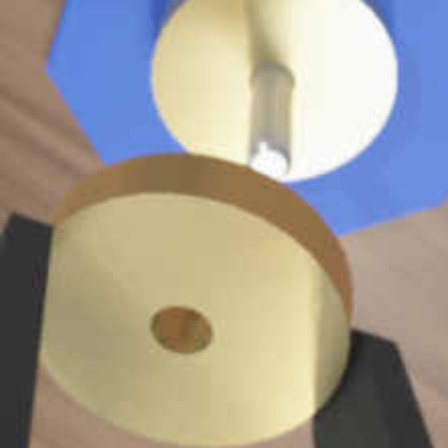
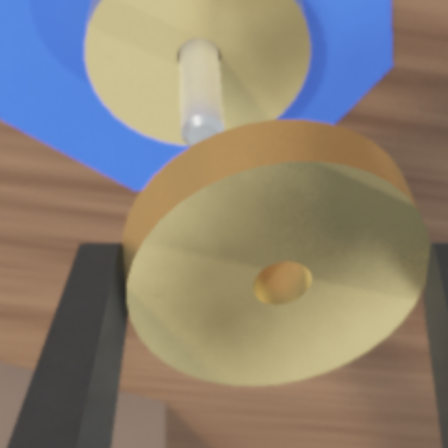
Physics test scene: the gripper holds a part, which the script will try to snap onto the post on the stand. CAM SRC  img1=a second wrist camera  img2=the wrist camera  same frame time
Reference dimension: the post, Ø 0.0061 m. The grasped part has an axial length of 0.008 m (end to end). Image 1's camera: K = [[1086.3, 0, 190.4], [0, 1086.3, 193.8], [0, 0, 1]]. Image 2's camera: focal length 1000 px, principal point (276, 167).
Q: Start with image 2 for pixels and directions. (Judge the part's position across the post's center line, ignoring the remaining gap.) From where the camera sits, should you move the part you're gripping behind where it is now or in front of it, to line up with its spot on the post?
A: Behind
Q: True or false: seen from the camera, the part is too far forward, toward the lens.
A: True
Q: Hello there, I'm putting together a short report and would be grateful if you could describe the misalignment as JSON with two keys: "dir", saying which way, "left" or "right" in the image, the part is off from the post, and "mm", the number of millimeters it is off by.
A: {"dir": "right", "mm": 7}
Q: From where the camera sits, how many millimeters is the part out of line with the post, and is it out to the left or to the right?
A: 7 mm, to the right
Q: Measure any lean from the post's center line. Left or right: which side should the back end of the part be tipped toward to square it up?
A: Left
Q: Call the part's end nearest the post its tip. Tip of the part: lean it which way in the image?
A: Right
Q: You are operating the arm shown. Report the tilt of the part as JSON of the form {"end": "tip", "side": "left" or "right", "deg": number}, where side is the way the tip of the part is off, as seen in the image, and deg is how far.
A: {"end": "tip", "side": "left", "deg": 5.8}
